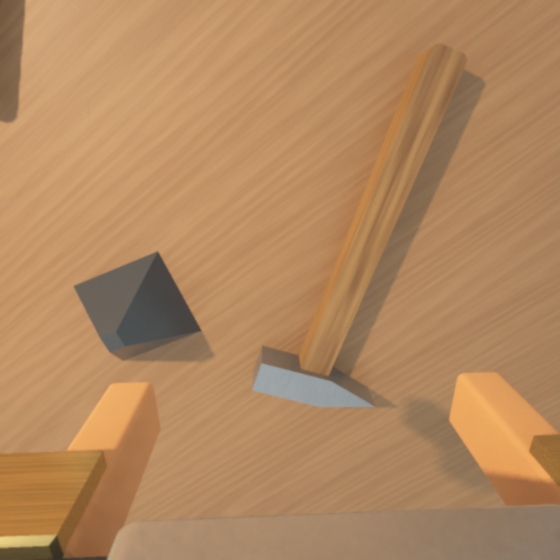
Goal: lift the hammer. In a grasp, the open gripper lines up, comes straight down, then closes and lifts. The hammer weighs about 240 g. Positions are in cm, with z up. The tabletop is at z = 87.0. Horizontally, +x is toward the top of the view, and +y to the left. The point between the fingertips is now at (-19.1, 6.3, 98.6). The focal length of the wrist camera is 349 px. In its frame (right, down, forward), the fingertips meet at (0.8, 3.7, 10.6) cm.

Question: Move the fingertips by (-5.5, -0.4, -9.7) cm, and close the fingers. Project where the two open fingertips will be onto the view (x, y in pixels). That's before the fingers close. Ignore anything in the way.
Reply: (221, 369) and (365, 365)

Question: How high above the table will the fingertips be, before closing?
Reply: 1.9 cm

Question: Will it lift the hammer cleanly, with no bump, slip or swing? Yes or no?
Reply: No
